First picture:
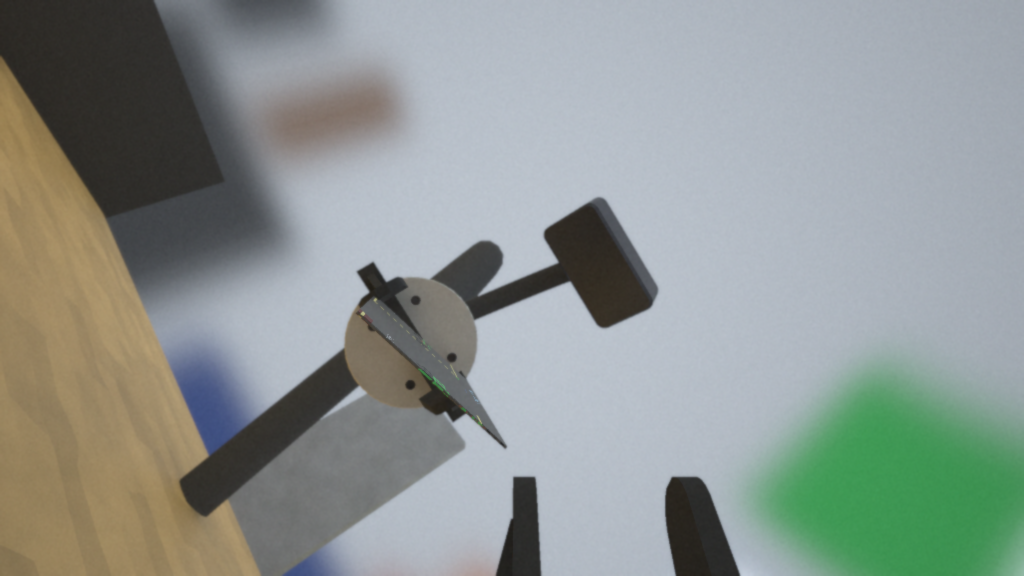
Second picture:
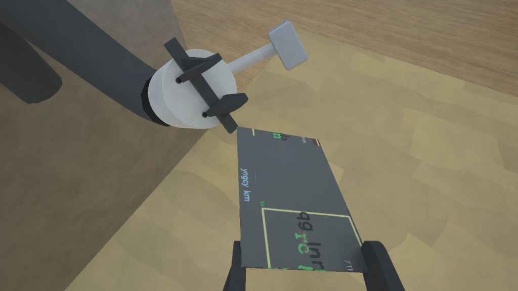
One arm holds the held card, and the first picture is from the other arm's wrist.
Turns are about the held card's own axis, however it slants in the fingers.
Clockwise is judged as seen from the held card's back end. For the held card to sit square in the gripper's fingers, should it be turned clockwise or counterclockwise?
Counterclockwise

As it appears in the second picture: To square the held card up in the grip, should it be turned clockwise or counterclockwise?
Counterclockwise
